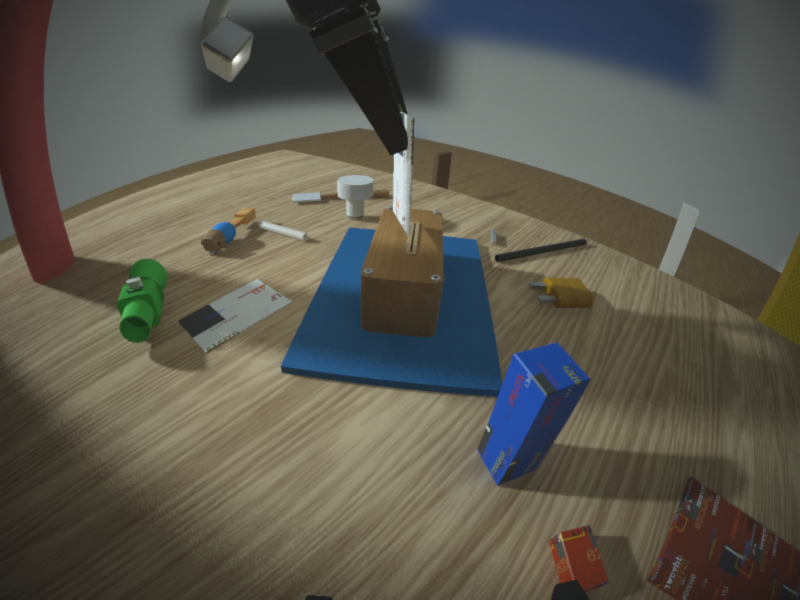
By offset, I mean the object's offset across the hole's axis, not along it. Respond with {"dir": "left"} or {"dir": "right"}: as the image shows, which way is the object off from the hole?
{"dir": "left"}
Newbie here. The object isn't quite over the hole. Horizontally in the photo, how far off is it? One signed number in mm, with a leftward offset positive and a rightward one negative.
+10.5 mm
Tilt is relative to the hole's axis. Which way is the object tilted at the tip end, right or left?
Right
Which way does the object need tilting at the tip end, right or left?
Left
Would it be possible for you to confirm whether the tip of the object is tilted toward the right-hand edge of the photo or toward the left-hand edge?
It is tilted toward the right-hand edge.
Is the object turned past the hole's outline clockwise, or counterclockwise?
counterclockwise
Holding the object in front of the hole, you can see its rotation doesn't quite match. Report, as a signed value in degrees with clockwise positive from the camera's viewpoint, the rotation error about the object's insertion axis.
-18 degrees
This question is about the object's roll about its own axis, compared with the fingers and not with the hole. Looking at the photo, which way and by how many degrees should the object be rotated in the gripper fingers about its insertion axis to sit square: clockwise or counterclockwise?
clockwise, 18°
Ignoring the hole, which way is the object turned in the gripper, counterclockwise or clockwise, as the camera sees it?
It's turned counterclockwise in the gripper.
